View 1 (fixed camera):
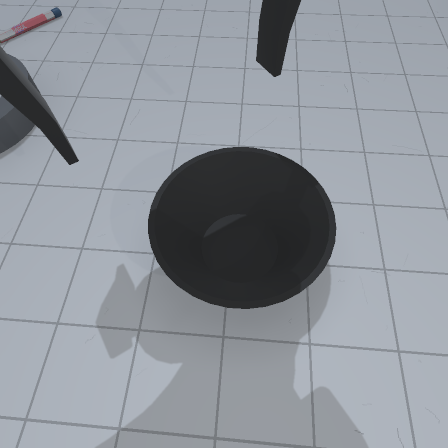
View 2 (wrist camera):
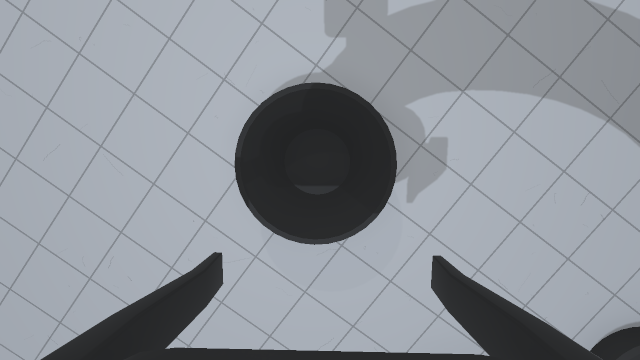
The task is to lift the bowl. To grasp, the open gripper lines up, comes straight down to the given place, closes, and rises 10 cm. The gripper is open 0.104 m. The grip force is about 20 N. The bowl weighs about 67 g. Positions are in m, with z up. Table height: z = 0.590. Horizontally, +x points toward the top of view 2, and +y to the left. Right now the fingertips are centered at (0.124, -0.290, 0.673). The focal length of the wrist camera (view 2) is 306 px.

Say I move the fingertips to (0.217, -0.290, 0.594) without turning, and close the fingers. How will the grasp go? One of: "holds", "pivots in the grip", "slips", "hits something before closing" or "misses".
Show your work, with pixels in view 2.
Open fingertips: (254, 98) and (400, 99)
Their height above the table: 0.004 m
Way in: clear.
The fingers overlap it by 0.036 m from their tips.
They meet a corner or a slope.
That's too steep for friction to hold.
Answer: slips

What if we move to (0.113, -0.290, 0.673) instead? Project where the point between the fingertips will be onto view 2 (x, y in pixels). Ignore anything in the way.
(326, 291)

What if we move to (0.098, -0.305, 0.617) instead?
(347, 271)
